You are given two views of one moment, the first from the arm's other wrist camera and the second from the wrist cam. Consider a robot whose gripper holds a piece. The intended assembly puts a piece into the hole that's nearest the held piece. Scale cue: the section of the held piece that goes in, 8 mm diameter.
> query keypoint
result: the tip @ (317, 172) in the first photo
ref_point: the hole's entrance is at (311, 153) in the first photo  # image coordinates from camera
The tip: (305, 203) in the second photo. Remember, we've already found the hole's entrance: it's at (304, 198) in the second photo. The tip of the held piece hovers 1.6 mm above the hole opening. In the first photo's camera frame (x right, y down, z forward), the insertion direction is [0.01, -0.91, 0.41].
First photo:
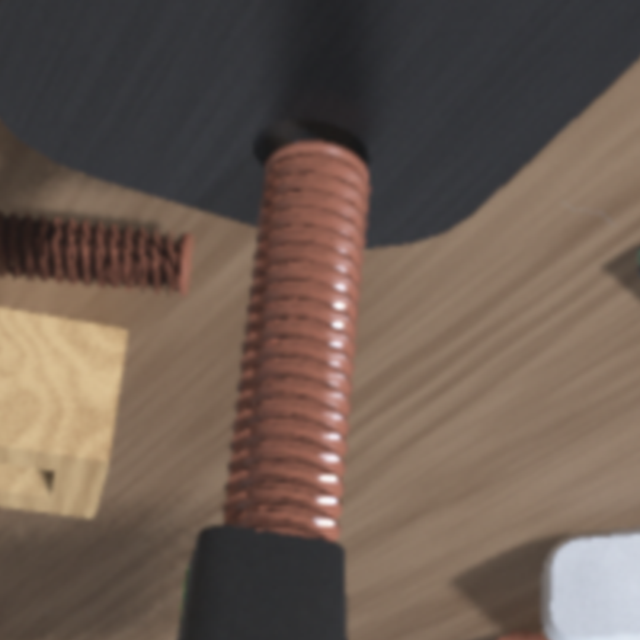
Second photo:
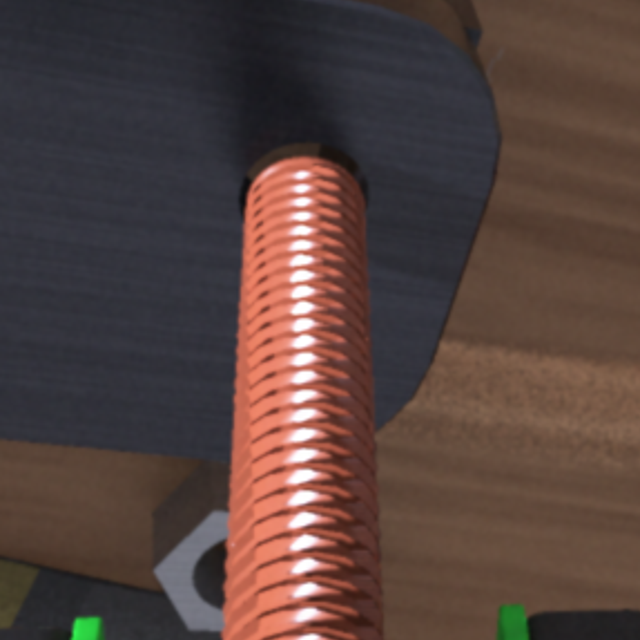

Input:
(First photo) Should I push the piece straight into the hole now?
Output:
Not yet. Tilt the piece's back end 5 degrees away from the camera, pivoting on its tip. Shift the piece 1 mm left. Then push it straight in.
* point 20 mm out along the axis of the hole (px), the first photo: (288, 391)
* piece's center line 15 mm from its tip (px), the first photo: (300, 339)
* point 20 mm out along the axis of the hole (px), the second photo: (334, 383)
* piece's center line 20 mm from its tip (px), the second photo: (304, 398)
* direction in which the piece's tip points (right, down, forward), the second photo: [-0.12, -0.57, 0.82]
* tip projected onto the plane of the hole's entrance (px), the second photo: (303, 190)
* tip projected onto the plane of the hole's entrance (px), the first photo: (319, 154)
